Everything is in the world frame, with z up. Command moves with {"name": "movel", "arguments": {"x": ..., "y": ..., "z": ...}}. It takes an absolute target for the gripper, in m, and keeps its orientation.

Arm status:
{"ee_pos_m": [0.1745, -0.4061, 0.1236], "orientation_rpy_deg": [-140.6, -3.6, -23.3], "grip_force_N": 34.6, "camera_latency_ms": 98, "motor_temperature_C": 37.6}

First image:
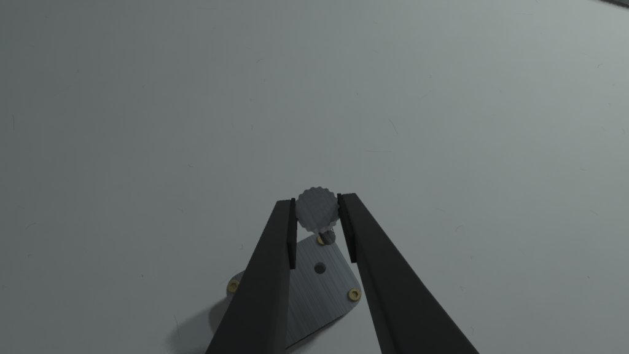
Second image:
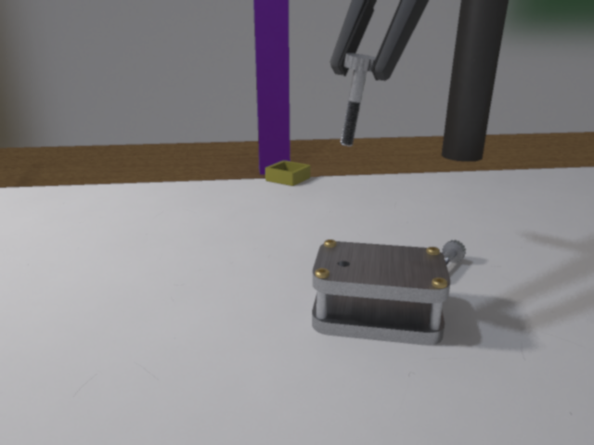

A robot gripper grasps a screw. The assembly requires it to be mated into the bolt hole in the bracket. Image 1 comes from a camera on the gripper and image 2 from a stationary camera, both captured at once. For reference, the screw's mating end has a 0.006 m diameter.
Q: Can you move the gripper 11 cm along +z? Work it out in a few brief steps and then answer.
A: Now at [0.1745, -0.4061, 0.1236]
Move by [0.0000, 0.0000, 0.1100]
x: 0.1745 + 0.0000 = 0.1745
y: -0.4061 + 0.0000 = -0.4061
z: 0.1236 + 0.1100 = 0.2336
Answer: {"name": "movel", "arguments": {"x": 0.1745, "y": -0.4061, "z": 0.2336}}

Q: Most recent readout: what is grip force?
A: 34.6 N
